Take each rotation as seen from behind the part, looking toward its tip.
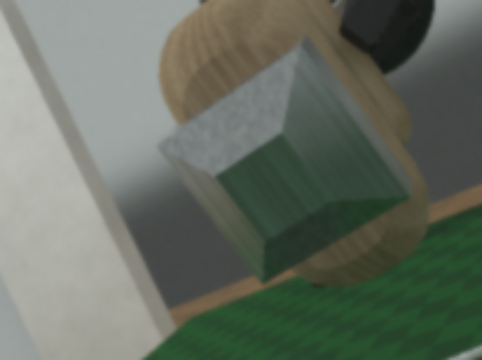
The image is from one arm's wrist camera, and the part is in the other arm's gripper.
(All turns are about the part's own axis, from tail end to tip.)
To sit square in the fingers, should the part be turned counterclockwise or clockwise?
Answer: clockwise

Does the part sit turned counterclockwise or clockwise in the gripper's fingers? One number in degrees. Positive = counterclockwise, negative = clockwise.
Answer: 18
